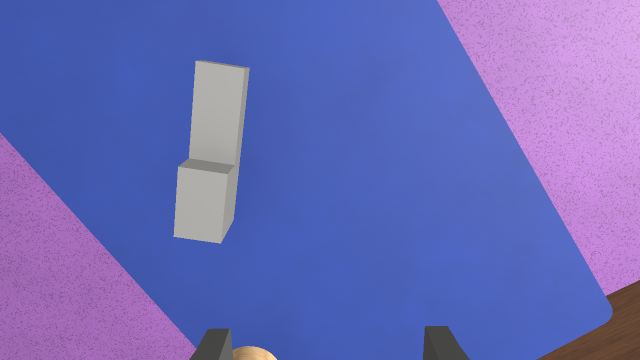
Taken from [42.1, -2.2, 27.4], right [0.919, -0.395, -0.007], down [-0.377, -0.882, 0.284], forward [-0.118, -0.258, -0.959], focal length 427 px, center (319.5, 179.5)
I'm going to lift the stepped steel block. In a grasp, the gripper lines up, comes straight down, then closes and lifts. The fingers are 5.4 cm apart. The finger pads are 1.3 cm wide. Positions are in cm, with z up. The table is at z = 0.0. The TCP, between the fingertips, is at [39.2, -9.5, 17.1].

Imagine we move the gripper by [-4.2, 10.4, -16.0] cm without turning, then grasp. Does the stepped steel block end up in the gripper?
No

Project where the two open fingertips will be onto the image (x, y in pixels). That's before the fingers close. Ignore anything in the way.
[144, 54] and [235, 52]

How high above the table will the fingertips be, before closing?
1.1 cm

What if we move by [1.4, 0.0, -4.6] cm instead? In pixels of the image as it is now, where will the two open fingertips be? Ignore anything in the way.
[289, 255] and [431, 253]

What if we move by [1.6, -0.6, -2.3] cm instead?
[298, 299] and [461, 297]

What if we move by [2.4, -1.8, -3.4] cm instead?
[332, 303] and [481, 301]

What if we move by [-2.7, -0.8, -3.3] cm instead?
[194, 329] and [341, 328]

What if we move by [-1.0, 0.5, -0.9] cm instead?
[199, 324] and [378, 322]

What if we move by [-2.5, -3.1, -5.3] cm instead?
[236, 341] and [363, 340]
